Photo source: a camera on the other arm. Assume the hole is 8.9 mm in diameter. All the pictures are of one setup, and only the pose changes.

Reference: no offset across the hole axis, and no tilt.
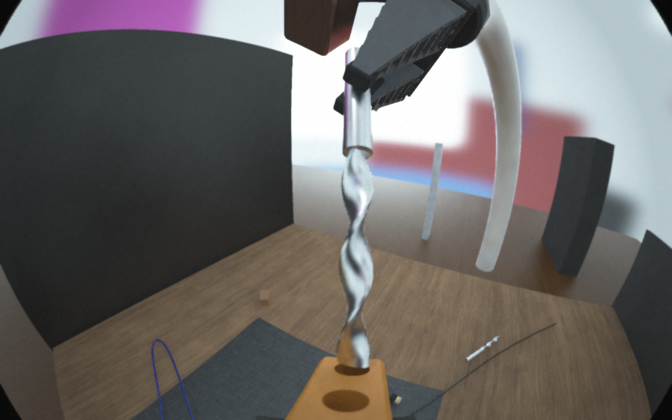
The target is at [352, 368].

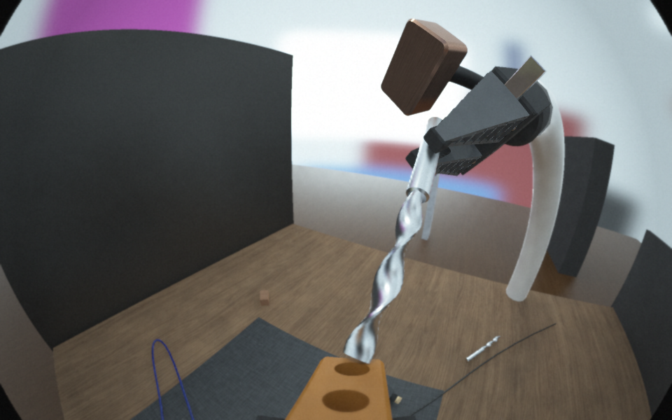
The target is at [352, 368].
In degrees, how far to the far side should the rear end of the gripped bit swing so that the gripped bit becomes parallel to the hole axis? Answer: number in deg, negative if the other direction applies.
-16
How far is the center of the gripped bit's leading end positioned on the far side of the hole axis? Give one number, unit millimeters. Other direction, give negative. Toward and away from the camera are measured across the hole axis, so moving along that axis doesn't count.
4.8
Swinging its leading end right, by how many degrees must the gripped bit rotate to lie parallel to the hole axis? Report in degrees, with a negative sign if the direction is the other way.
21
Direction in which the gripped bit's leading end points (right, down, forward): [-0.41, 0.80, -0.43]

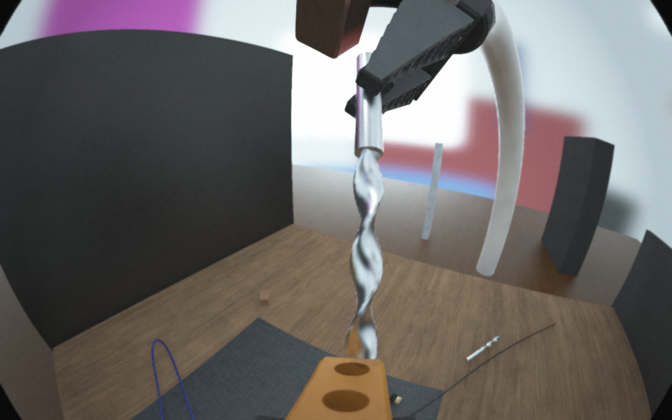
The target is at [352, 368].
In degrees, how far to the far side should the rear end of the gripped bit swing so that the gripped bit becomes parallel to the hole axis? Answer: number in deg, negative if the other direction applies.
-1
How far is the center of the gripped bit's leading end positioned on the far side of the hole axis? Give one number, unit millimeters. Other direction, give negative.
2.5
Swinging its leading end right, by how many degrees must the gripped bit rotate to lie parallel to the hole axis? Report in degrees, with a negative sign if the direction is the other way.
1
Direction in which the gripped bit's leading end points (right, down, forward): [-0.06, 0.97, -0.26]

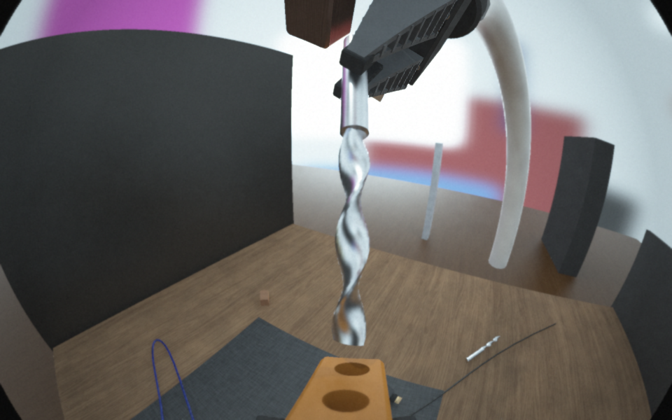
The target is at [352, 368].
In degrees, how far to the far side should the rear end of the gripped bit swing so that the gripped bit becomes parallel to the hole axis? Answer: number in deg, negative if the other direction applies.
1
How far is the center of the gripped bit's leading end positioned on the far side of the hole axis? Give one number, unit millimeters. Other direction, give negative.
0.3
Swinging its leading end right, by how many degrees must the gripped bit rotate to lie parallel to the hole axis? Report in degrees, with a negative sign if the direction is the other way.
0
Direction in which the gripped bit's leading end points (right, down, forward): [-0.04, 0.97, -0.22]

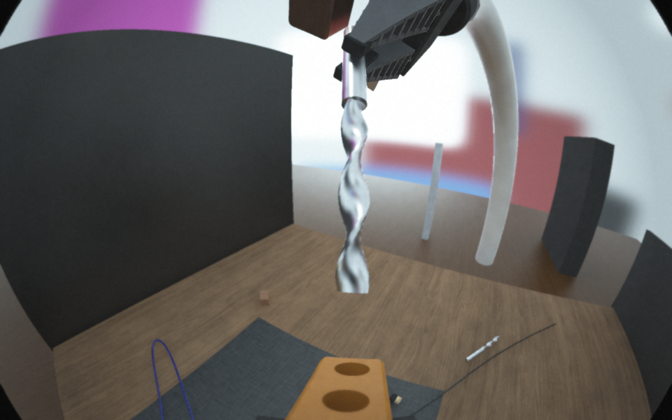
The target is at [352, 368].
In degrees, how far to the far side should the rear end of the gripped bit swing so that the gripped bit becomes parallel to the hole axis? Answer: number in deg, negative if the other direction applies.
0
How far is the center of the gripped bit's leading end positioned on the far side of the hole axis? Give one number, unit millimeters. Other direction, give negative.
1.6
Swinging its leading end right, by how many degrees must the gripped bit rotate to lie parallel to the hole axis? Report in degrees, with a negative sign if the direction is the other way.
0
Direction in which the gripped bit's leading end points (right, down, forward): [-0.03, 0.97, -0.25]

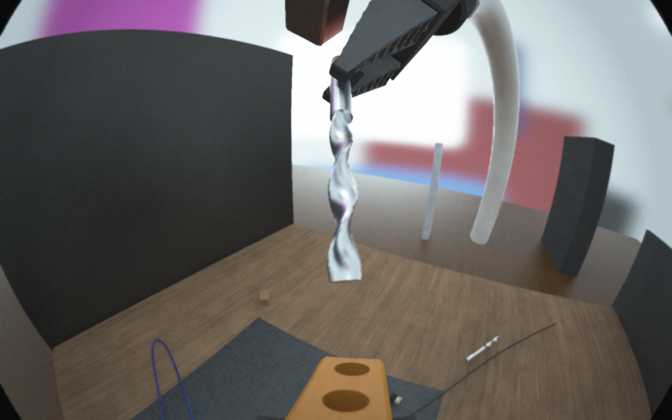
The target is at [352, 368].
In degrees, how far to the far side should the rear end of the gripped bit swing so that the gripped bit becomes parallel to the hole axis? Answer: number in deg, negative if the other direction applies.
-12
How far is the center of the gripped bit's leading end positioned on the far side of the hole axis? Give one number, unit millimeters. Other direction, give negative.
-0.3
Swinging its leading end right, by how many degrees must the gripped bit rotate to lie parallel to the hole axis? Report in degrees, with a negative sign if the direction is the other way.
-3
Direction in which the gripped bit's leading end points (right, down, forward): [0.00, 0.90, -0.44]

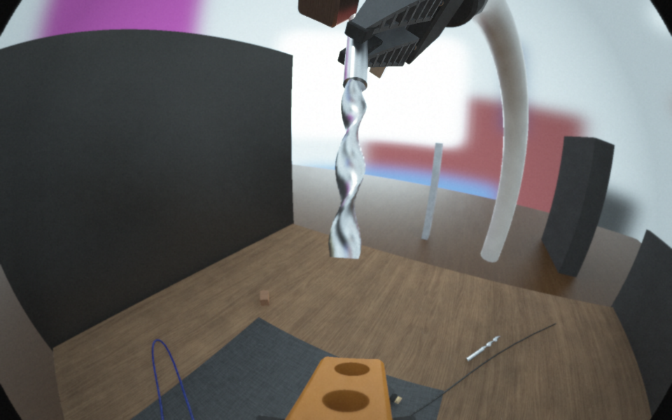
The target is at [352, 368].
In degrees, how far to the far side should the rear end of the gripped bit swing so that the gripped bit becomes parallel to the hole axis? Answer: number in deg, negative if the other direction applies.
2
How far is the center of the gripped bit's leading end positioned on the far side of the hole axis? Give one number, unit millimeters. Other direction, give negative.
3.0
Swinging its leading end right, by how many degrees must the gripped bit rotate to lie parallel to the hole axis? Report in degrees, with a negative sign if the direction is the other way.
3
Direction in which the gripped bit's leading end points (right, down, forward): [-0.08, 0.97, -0.21]

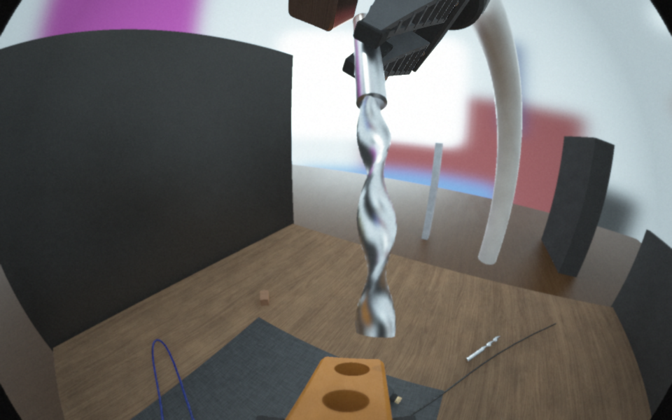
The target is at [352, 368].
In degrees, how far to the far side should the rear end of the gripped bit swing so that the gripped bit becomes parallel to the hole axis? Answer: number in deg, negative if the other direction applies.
1
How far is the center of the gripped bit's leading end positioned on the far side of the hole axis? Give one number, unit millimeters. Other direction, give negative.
-8.1
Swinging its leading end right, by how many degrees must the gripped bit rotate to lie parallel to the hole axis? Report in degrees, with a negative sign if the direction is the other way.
-1
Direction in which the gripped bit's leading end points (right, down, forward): [-0.02, 0.97, -0.24]
